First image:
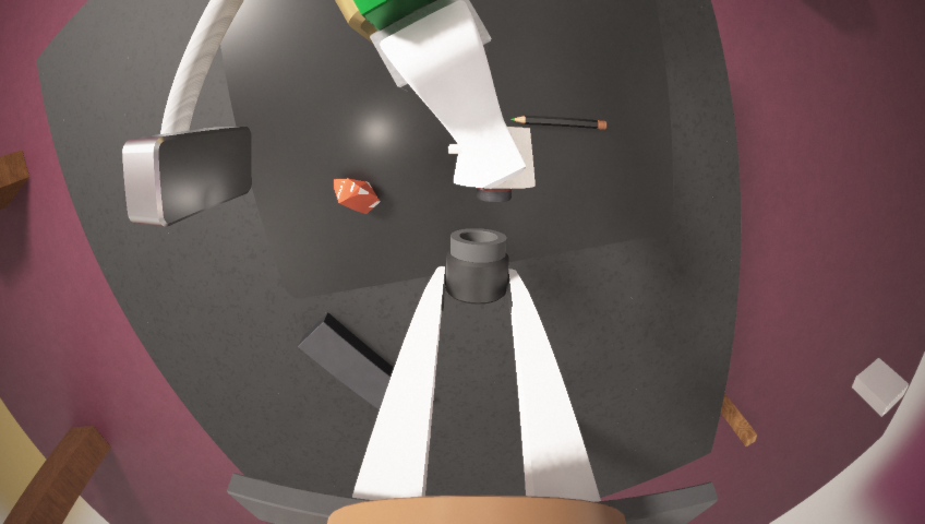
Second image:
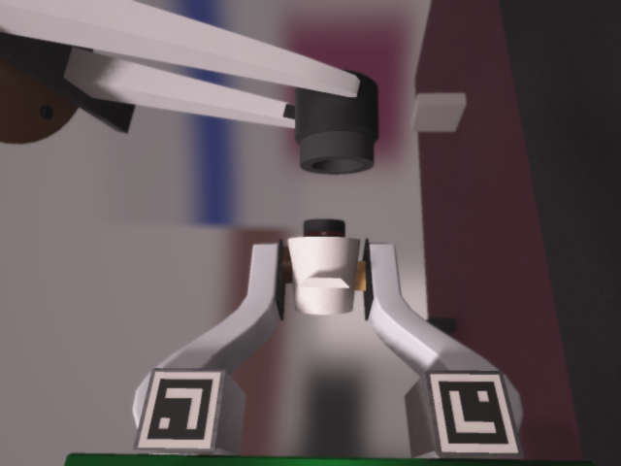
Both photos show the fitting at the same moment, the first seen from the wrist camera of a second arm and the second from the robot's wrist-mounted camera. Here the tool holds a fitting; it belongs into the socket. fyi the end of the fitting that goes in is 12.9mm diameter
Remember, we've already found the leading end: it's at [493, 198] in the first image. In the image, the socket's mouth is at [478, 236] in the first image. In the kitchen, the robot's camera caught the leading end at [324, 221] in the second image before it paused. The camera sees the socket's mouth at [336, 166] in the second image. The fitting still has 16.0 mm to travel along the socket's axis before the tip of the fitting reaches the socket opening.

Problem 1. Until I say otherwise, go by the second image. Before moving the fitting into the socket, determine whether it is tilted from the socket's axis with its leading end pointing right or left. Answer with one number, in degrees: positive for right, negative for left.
+1

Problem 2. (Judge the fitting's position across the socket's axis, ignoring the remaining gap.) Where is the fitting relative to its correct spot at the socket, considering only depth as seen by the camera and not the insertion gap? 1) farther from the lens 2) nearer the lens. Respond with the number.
1
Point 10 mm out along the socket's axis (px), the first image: [479, 211]
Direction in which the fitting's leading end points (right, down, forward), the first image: [-0.02, 0.93, 0.36]
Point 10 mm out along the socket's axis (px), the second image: [337, 199]
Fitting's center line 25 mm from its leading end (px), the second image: [323, 303]
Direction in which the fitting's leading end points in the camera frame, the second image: [0.01, -1.00, 0.08]
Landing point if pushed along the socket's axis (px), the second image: [323, 170]
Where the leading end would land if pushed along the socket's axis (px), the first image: [491, 239]
